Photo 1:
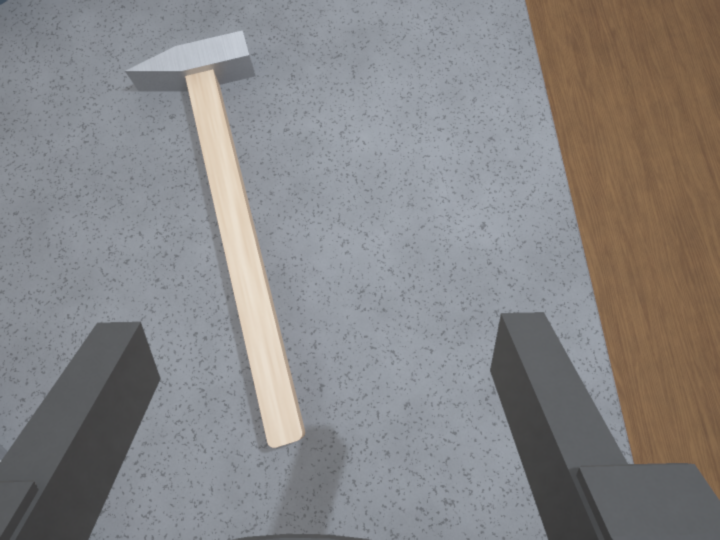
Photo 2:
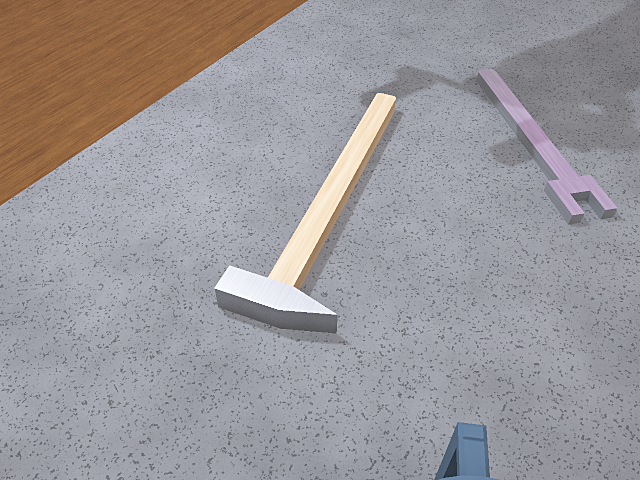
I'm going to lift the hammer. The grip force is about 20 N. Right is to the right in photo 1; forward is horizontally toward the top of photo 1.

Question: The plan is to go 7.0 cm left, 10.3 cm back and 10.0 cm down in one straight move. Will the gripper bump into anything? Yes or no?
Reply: No
